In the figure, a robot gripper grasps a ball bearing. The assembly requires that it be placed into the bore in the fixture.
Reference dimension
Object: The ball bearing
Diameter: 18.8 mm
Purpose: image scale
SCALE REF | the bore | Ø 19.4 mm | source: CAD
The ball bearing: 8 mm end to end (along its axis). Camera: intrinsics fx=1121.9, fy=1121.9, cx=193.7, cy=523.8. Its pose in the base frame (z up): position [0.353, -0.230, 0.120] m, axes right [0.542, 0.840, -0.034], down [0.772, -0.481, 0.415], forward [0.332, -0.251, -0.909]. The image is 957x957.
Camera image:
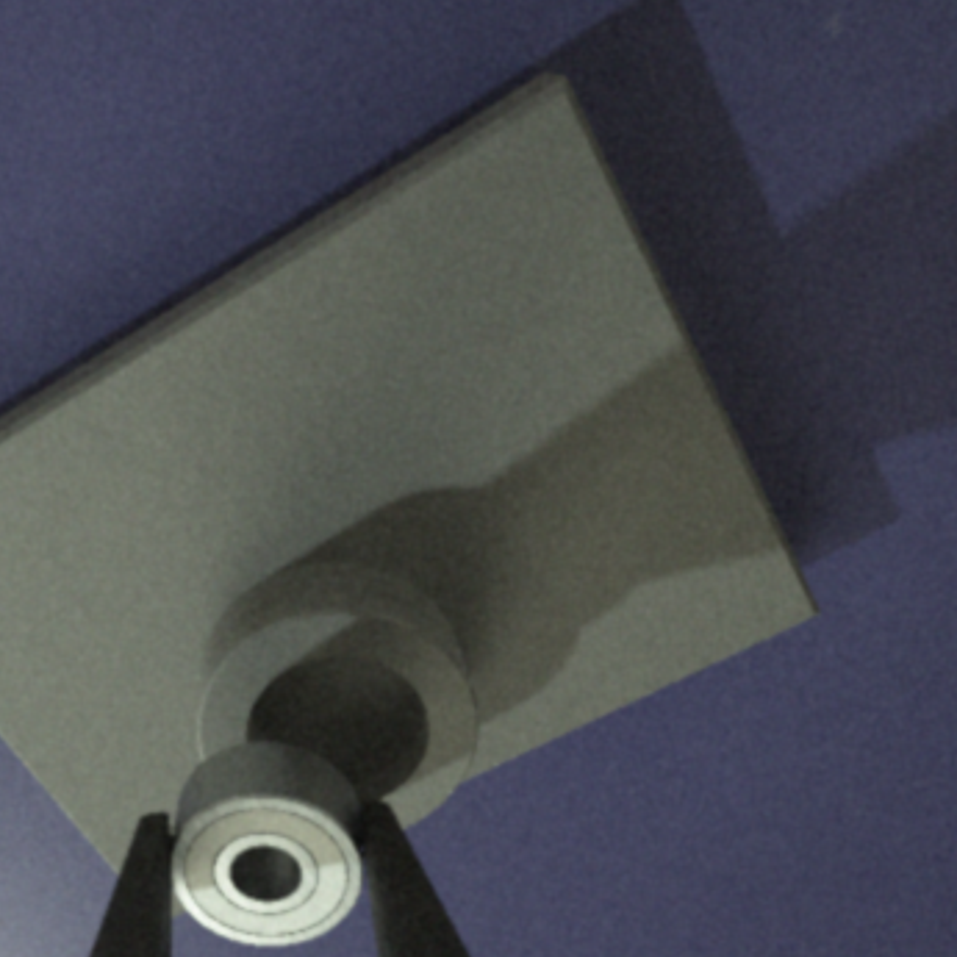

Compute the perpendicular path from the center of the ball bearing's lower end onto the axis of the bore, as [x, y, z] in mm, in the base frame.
[-0.8, 9.3, 0.0]
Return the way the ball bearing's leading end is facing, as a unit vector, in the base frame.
[0.02, 0.05, -1.00]
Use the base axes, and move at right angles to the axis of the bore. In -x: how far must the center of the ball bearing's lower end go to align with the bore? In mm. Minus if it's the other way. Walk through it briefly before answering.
Move right ≈ 8.0 mm, along [0.45, 0.90, 0.00]
Move away from the camera ≈ -4.8 mm, along [0.90, -0.45, 0.00]
x: 8.0 × 0.45 + -4.8 × 0.9 = -0.7 mm
=> 0.7
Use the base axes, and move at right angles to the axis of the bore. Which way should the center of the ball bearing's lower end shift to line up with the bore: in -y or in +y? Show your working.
Move right ≈ 8.0 mm, along [0.45, 0.90, 0.00]
Move away from the camera ≈ -4.8 mm, along [0.90, -0.45, 0.00]
y: 8.0 × 0.9 + -4.8 × -0.45 = 9.4 mm
=> +y
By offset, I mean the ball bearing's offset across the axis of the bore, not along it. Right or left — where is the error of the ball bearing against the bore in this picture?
Left
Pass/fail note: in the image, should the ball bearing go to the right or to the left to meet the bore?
To the right
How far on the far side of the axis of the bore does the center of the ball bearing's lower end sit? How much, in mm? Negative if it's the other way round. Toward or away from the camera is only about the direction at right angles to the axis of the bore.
4.8
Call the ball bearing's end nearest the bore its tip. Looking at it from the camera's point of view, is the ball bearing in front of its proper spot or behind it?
behind
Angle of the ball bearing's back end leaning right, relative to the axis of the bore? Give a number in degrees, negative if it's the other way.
-3
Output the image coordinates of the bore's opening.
[337, 734]
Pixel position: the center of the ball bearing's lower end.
[267, 816]
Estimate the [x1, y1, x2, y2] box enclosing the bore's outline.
[246, 656, 429, 808]
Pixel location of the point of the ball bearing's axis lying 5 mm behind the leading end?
[266, 850]
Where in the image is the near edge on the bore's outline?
[331, 656]
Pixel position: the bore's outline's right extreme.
[429, 728]
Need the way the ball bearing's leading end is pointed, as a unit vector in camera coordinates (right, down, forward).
[0.09, -0.42, 0.90]
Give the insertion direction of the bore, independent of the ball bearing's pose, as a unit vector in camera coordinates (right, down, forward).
[0.03, -0.42, 0.91]
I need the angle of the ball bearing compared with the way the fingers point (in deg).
10
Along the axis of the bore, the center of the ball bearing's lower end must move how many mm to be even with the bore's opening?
6.6 mm
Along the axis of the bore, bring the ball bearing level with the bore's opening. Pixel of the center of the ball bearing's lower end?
[266, 777]
